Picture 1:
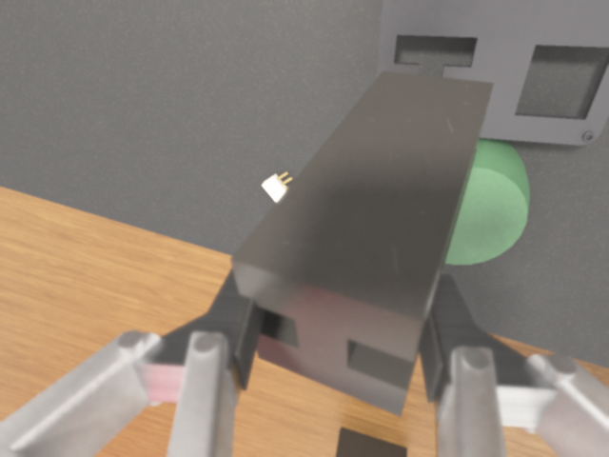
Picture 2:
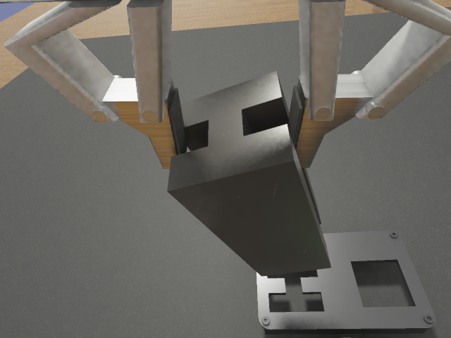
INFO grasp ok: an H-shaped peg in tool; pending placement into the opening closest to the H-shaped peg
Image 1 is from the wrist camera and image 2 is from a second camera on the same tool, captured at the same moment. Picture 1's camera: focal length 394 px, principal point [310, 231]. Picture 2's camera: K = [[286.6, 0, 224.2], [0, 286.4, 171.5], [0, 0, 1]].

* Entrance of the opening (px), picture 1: [429, 77]
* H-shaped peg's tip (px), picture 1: [427, 126]
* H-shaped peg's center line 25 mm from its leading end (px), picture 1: [412, 158]
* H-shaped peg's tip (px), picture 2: [290, 239]
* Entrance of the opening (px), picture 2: [293, 285]
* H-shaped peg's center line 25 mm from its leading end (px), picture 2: [280, 223]
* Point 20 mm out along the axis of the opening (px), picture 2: [293, 274]
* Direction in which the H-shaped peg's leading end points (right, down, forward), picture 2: [0.38, 0.53, 0.76]
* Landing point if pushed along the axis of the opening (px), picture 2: [290, 286]
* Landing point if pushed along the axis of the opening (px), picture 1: [425, 78]
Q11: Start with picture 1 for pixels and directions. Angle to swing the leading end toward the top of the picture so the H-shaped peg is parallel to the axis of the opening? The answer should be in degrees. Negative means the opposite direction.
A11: -8.1
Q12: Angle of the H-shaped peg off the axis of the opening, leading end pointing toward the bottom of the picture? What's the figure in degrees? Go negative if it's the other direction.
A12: -8.1
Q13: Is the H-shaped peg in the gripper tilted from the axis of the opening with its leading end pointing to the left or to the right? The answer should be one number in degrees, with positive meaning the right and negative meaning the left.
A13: 12.4
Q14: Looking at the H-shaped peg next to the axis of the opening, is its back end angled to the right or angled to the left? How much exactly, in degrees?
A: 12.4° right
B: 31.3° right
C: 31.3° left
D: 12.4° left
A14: D
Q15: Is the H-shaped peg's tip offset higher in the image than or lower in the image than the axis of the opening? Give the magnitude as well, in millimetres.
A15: Lower, 1 mm
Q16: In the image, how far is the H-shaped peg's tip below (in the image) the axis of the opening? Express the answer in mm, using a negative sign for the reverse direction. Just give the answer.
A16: 1
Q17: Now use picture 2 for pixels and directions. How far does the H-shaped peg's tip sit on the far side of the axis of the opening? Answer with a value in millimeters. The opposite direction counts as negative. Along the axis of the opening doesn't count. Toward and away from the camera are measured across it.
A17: -1
